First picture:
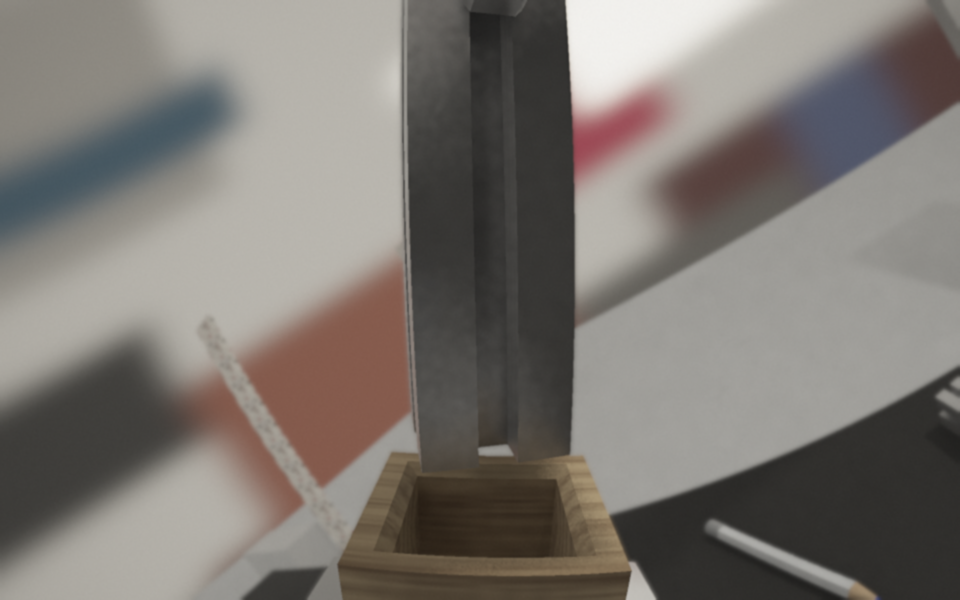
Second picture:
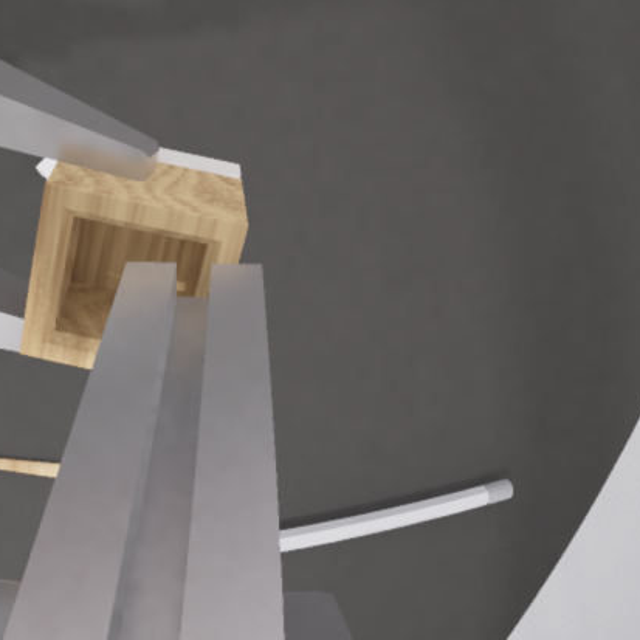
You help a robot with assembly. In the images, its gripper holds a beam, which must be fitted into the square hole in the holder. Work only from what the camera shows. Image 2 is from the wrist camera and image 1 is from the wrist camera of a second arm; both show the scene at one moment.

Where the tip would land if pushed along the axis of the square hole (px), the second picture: [194, 304]
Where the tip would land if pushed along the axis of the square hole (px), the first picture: [482, 468]
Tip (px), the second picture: [193, 322]
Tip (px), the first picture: [482, 434]
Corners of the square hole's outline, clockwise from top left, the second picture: [72, 220], [208, 249], [178, 362], [52, 335]
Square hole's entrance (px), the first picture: [486, 503]

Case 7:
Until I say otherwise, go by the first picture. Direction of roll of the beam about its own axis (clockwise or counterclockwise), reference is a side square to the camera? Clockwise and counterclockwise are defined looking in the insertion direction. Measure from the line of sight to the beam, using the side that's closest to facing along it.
Counterclockwise

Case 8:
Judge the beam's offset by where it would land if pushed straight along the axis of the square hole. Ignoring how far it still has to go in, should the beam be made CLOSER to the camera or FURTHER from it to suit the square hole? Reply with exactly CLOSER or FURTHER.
CLOSER

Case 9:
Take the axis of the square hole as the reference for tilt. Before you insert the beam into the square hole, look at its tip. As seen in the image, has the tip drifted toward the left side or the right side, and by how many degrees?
The right side, 2.0 degrees

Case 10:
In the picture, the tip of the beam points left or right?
right
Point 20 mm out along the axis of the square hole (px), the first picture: [489, 357]
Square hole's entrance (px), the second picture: [127, 294]

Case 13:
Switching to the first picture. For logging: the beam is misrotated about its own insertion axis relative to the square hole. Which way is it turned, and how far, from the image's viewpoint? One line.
counterclockwise 12.8 degrees

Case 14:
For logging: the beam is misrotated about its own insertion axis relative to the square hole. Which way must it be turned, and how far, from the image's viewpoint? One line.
clockwise 12.8 degrees
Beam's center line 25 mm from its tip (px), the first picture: [479, 265]
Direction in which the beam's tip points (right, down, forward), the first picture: [0.02, 0.99, 0.15]
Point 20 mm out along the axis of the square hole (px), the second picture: [114, 364]
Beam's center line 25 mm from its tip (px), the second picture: [183, 417]
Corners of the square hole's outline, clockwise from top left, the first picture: [416, 466], [557, 468], [579, 548], [390, 544]

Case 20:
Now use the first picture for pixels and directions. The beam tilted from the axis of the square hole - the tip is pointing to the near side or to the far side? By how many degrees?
2.9° to the far side

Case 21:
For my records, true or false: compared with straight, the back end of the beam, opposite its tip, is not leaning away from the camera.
True

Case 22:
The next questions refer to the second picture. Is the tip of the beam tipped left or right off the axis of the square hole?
Right

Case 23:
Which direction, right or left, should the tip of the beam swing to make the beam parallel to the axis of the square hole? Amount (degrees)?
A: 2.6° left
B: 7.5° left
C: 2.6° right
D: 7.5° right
A

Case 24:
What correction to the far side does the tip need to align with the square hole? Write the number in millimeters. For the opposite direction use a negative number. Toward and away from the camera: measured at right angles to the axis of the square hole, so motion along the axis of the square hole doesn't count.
-0.6
